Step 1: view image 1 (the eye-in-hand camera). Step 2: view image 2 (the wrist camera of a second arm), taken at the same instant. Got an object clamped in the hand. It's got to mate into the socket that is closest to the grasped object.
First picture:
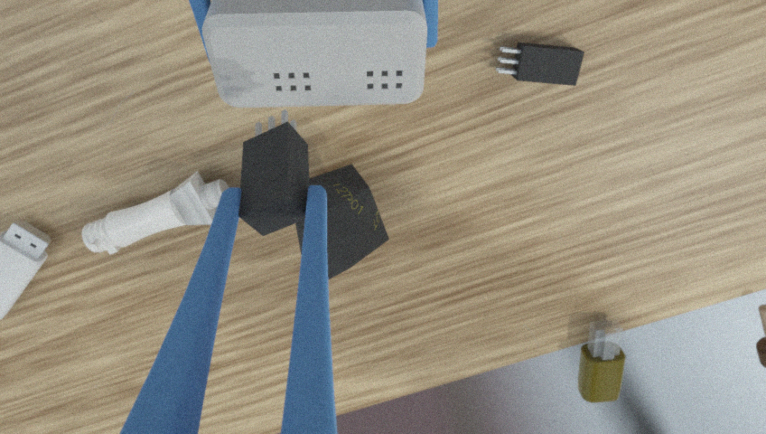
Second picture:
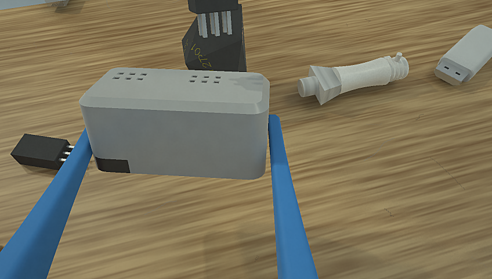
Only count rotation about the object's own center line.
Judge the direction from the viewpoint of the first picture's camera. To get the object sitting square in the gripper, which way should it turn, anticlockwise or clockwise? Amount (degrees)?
Clockwise, 26°
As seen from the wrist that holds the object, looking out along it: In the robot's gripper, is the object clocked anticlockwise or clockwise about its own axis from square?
Anticlockwise
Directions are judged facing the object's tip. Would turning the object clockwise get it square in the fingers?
No
